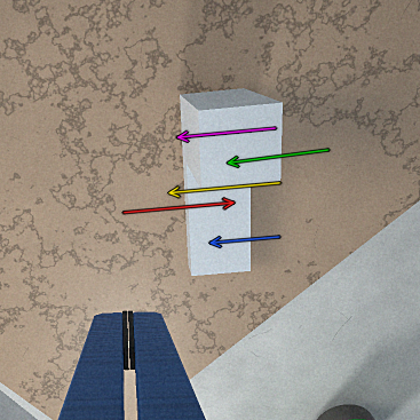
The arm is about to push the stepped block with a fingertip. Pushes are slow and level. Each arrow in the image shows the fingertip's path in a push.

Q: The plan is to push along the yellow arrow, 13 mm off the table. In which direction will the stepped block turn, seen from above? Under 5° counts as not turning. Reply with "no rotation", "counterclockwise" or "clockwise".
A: clockwise

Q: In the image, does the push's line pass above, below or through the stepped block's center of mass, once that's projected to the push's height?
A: Below it

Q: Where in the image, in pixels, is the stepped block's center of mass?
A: (222, 162)

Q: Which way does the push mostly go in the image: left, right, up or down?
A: left

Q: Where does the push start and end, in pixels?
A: From (279, 182) to (169, 192)
